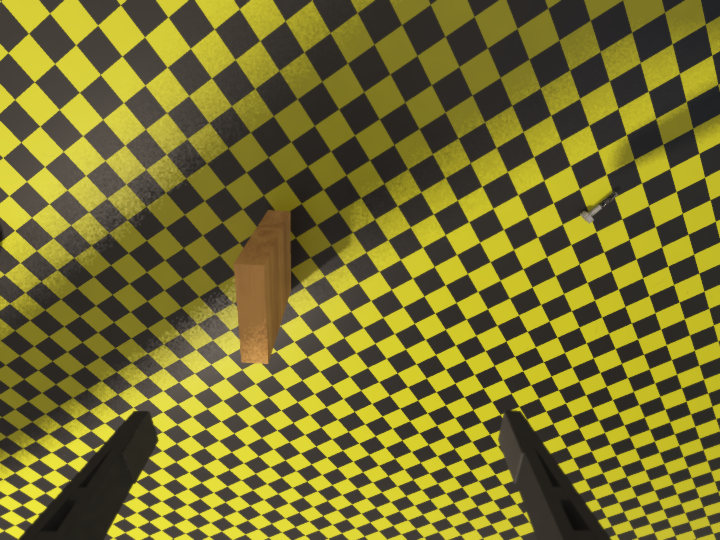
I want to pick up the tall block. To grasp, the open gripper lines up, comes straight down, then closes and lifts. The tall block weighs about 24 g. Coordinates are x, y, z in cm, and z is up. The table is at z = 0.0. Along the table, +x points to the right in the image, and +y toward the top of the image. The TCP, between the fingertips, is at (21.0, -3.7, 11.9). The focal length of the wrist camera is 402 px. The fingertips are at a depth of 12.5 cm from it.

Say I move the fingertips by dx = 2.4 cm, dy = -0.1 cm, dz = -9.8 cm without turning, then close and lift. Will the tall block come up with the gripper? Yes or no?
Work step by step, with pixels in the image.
Open fingertips: (285, 280) and (488, 279)
Their height above the table: 2.1 cm
Way in: a finger hits the tall block at (267, 342).
Answer: No
